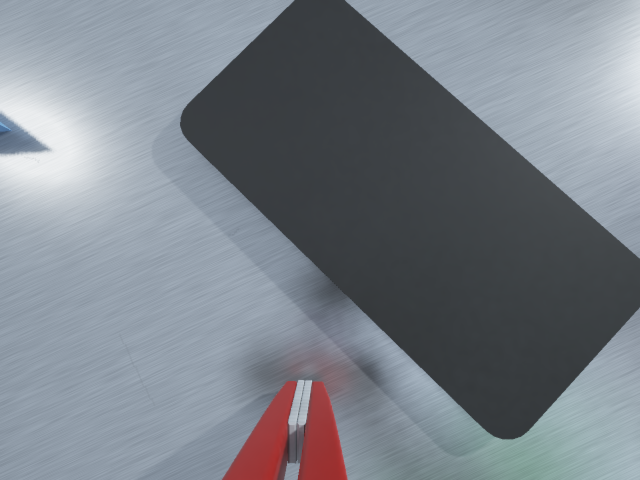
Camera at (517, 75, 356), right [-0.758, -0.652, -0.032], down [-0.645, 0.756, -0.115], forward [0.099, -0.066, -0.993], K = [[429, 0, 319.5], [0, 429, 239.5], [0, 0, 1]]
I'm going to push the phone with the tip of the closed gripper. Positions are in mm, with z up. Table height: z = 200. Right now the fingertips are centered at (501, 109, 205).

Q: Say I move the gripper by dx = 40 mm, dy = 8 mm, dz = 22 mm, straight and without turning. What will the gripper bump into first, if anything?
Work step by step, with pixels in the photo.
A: Path of the gripper's tip: (305, 396) to (179, 344)
Height above the table: 5 mm to 26 mm
Nothing is in the way.
Answer: Nothing
